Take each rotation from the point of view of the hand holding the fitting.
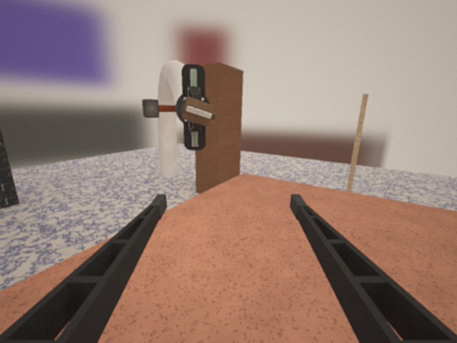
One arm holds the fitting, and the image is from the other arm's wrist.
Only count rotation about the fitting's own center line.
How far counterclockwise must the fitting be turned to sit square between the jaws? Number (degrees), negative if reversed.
-17.1
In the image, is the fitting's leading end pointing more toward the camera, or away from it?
Toward
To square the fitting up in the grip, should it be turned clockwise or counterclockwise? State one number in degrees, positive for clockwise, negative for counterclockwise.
+17.1
